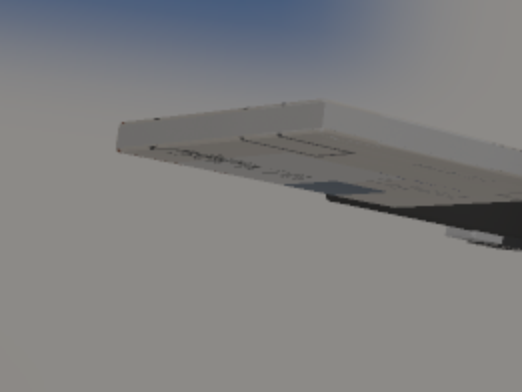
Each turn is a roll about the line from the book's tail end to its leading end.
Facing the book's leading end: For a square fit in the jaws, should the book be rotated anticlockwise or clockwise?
clockwise
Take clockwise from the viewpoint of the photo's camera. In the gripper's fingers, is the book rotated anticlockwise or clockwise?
anticlockwise
